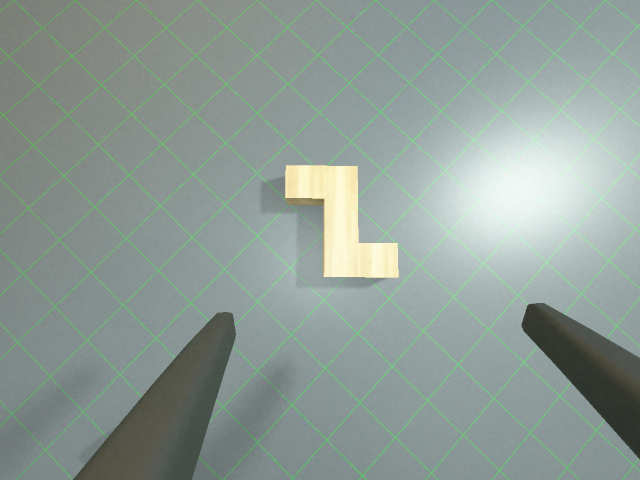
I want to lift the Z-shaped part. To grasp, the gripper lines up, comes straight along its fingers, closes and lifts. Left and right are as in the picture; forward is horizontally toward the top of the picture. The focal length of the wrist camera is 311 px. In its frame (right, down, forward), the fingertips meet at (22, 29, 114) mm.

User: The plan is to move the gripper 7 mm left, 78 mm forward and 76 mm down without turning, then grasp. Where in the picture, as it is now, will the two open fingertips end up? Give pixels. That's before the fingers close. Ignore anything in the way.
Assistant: (257, 178) and (425, 175)

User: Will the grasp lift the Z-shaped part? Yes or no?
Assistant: No

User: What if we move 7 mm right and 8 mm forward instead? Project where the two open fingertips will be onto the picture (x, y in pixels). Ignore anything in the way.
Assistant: (254, 302) and (540, 294)

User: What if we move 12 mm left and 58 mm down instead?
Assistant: (239, 307) and (432, 301)

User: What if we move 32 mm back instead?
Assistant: (231, 415) and (530, 404)

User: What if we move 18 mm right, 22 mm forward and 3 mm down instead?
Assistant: (284, 264) and (560, 257)
